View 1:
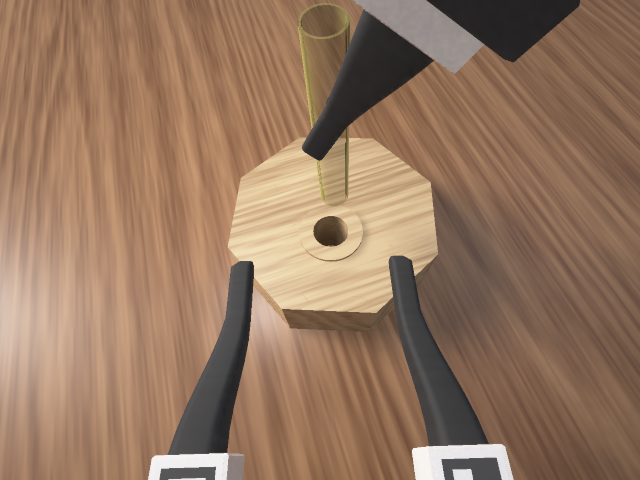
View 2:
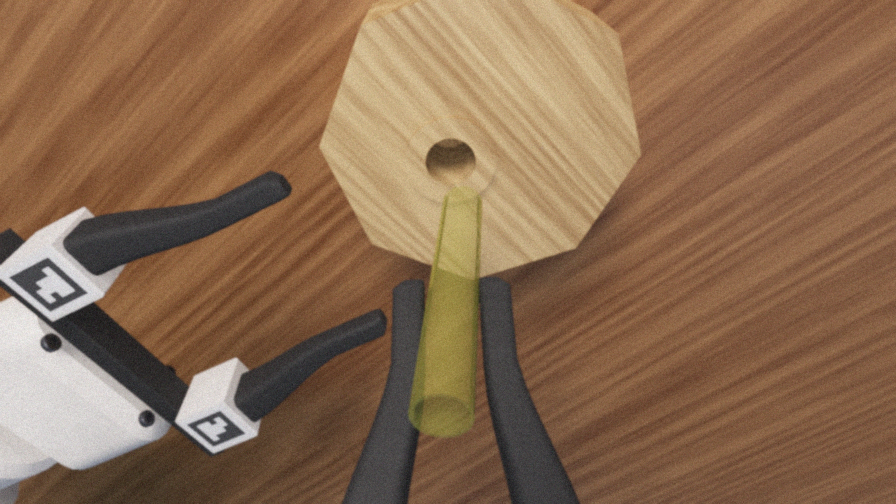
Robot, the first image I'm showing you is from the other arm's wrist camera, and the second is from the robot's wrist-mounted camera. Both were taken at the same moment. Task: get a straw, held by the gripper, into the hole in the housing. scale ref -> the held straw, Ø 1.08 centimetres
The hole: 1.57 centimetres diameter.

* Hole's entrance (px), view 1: [330, 231]
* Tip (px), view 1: [334, 194]
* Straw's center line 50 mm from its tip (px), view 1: [328, 97]
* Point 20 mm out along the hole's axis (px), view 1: [330, 206]
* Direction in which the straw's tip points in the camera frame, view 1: [0.07, 0.39, 0.92]
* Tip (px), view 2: [462, 203]
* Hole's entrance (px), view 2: [450, 162]
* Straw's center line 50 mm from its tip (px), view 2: [450, 328]
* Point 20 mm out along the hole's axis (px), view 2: [452, 192]
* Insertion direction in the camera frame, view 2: [-0.02, -0.56, 0.83]
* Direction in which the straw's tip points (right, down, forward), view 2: [0.07, -0.56, 0.83]
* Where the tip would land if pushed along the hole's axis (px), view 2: [459, 164]
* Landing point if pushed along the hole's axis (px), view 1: [334, 226]
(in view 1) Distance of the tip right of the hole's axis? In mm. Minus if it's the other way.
2
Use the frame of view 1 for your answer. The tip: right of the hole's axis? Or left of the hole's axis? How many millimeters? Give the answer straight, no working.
Right, 2 mm
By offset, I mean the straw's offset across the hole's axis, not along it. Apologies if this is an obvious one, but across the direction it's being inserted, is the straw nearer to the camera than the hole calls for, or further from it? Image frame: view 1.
further
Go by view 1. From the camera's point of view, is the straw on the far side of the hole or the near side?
The far side
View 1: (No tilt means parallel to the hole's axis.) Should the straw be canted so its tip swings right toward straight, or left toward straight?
Left
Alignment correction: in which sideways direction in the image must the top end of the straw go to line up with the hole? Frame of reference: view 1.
Right
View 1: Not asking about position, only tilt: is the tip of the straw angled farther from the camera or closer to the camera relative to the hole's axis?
Farther
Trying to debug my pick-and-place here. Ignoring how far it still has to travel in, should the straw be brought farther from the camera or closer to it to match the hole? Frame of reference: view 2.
Closer
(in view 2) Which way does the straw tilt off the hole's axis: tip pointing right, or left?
Right
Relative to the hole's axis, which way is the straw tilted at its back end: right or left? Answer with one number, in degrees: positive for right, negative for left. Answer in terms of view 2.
-5.0
